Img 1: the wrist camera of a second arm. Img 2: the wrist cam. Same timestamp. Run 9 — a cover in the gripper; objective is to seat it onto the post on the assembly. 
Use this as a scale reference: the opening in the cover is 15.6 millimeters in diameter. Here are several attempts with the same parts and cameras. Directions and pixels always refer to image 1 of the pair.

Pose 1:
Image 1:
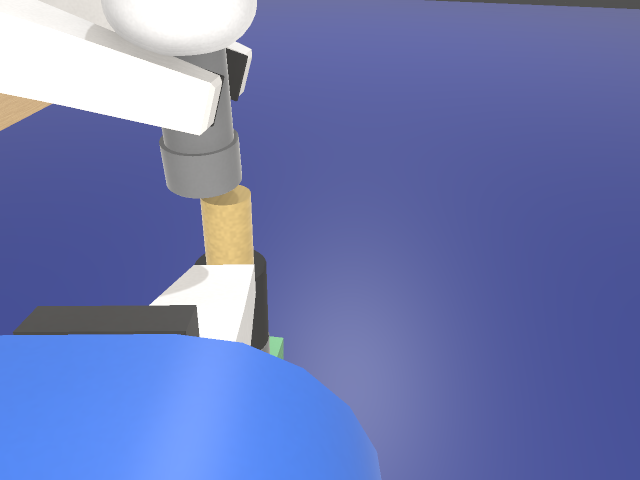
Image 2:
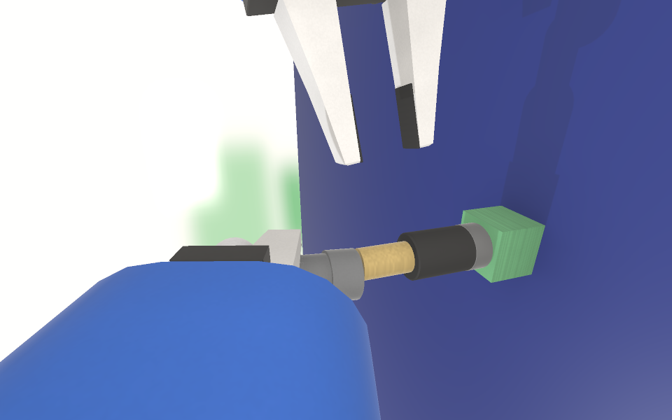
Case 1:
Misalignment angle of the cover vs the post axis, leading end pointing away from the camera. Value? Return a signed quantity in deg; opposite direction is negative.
+4.7

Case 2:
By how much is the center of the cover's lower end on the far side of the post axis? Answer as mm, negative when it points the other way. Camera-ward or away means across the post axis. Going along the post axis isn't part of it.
+2.1

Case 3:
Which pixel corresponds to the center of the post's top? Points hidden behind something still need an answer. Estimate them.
x=225, y=194

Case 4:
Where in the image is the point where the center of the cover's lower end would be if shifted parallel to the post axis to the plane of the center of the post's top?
x=205, y=192

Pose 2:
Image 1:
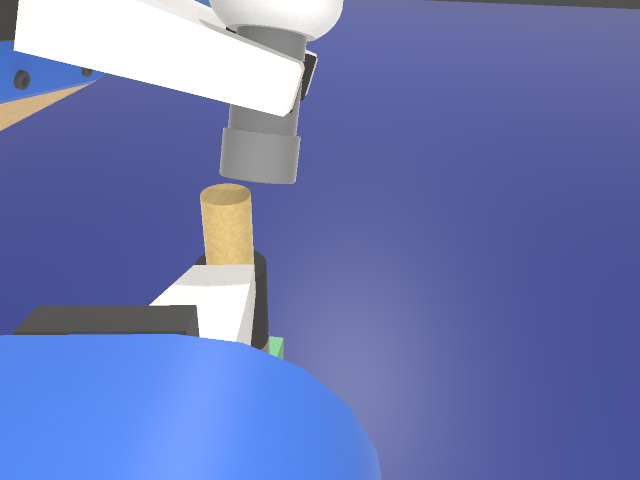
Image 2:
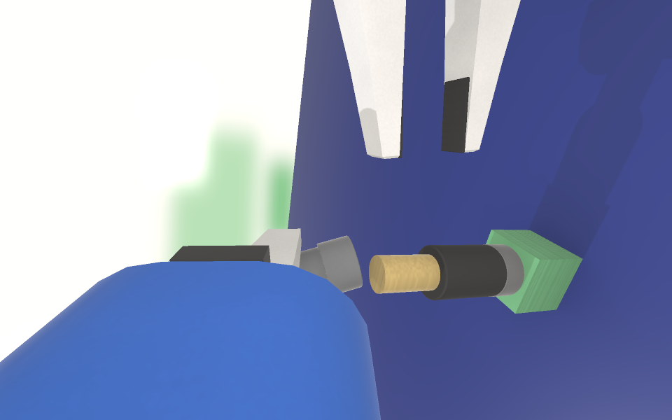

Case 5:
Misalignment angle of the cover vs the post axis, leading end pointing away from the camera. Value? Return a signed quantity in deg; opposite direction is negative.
-17.6

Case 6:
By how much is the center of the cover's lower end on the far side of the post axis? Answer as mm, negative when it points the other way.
-2.9

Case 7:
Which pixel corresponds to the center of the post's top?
x=225, y=194

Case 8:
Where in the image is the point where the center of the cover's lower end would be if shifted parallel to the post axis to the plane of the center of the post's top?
x=258, y=197
